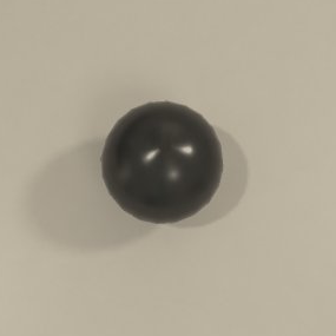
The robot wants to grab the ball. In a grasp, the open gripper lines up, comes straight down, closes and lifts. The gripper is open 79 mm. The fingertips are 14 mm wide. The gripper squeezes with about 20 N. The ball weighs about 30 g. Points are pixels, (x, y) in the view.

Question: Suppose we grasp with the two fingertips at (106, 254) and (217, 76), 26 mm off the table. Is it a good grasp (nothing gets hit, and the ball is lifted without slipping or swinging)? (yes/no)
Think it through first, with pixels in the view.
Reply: Way in: clear.
The fingers overlap it by 20 mm from their tips.
Width at the pads: 43 mm
Once gripped, the pads press on it about 10° from head-on.
Weight: about 30 g
Center of mass: (161, 163), 1 mm horizontally from the middle of where it's gripped
The pads can hold that.
Answer: yes
